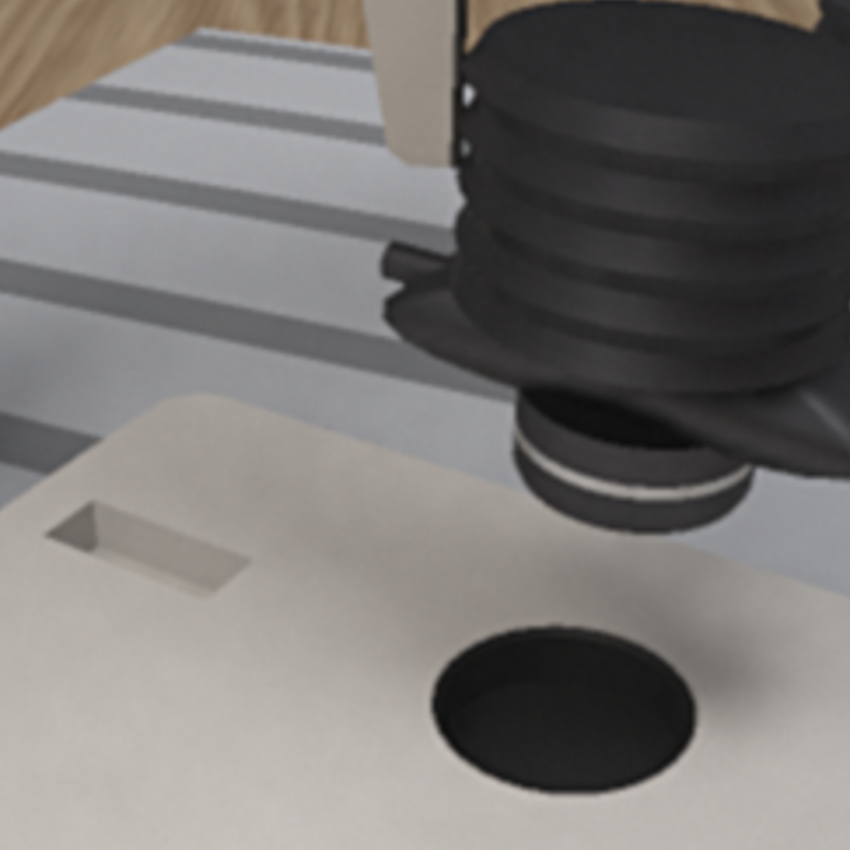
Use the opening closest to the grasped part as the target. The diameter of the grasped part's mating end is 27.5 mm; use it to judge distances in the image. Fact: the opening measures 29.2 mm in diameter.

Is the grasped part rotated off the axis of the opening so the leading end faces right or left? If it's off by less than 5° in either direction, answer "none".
none
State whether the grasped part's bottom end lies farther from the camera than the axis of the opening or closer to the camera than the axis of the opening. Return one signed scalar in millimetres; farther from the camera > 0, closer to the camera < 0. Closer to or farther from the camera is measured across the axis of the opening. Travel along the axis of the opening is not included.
11
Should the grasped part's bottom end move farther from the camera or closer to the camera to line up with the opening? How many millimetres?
closer, 11 mm
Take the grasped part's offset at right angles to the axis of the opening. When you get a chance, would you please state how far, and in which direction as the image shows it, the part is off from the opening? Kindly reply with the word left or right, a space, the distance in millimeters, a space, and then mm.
right 5 mm
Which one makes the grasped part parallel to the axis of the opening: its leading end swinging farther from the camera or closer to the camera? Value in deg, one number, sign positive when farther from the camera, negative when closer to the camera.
-0.9
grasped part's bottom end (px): (632, 469)
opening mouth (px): (564, 705)
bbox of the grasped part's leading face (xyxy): [517, 410, 746, 535]
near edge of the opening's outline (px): (555, 789)
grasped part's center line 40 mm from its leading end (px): (673, 135)
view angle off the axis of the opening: 50.6°
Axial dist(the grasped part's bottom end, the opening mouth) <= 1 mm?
no
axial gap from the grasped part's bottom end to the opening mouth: 26 mm
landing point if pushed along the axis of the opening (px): (613, 652)
